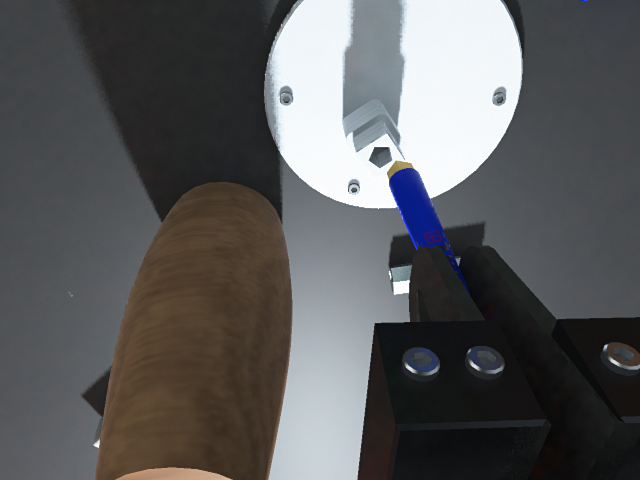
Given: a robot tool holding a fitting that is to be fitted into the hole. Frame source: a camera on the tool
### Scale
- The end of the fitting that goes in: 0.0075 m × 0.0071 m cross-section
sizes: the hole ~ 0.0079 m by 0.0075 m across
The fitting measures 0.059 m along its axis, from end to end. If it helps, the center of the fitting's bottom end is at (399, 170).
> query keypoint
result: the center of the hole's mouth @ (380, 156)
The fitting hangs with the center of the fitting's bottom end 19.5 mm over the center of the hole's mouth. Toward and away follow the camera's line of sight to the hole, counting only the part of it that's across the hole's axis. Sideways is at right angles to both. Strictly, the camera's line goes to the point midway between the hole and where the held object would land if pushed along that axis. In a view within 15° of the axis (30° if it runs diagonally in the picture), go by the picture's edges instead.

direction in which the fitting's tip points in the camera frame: [-0.09, -0.60, 0.80]
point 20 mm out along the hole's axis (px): (391, 186)
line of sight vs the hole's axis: 27°
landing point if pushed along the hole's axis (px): (388, 142)
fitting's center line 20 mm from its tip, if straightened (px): (414, 207)
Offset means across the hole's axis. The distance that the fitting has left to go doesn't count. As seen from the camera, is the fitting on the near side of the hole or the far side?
near
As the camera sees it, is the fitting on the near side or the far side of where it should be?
the near side
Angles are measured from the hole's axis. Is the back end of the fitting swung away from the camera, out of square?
Yes
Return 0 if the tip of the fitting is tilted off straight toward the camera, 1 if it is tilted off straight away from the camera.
0
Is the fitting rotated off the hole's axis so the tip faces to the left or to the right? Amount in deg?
left, 1°
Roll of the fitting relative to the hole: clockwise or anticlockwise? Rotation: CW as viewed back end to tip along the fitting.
clockwise
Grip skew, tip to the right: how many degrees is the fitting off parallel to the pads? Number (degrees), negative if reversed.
-2
